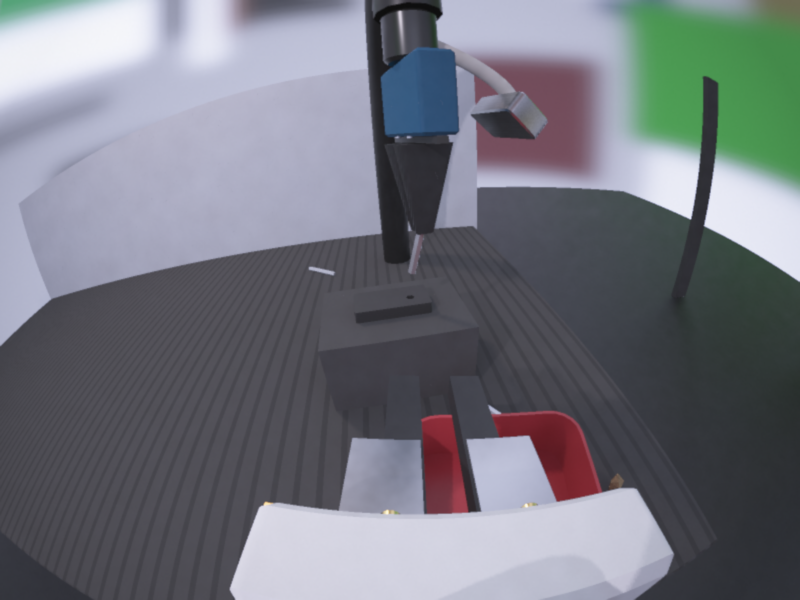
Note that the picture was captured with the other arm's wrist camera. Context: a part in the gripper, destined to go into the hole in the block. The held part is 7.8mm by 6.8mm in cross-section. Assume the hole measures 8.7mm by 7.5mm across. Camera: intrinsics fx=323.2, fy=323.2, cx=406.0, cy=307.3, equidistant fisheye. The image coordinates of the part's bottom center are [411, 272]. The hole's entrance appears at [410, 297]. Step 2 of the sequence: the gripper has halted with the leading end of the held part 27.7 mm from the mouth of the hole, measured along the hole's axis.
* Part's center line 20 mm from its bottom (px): [415, 254]
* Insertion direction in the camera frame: [0.07, 0.86, 0.51]
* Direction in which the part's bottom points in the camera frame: [-0.17, 0.75, 0.64]
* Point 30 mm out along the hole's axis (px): [408, 269]
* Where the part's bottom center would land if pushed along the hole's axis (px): [413, 297]

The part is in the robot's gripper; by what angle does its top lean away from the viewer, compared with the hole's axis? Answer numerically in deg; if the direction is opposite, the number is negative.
-10

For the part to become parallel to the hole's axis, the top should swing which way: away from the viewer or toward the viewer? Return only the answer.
Away

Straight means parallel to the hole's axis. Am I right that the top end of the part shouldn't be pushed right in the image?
Yes

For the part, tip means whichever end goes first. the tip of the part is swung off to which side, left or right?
left

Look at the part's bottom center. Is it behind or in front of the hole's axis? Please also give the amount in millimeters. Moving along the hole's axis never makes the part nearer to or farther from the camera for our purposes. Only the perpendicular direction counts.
1.7 mm in front

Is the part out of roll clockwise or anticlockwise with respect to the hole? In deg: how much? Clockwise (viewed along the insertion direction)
Hard to tell from this view: probably between 43° clockwise and 13° anticlockwise. I'd look again from closer, or from another side.

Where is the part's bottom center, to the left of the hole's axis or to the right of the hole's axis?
Right
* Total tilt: 17°
